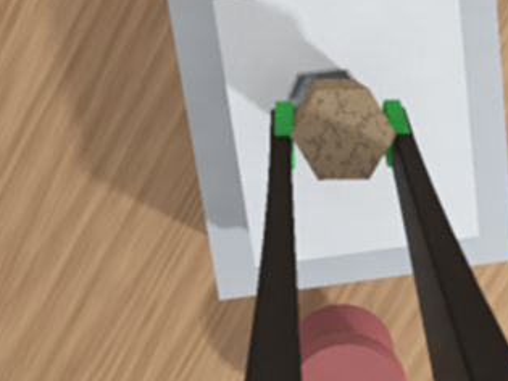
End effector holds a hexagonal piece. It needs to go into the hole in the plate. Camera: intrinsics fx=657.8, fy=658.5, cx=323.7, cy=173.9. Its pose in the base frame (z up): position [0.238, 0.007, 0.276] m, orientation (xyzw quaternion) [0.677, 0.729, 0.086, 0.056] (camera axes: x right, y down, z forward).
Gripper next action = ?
Turn the hexagonal piece 7° counterclockwise, as seen from its back end. Shift the hexagonal piece 2 mm left. Then slide it straight in.
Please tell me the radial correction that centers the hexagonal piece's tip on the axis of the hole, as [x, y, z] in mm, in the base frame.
[-0.2, -2.3, 0.0]
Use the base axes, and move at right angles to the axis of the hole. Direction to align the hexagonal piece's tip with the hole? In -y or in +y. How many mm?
-y, 2 mm
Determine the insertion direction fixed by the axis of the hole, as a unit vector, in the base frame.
[0.00, 0.00, -1.00]
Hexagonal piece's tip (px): [334, 114]
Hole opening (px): [327, 113]
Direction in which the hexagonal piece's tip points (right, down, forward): [-0.03, -0.19, 0.98]
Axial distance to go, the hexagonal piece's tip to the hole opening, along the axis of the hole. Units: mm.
Unclear when looking along the axis: about 0 to 10 mm. A side view would help.
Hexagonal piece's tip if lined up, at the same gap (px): [327, 113]
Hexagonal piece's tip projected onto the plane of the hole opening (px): [334, 114]
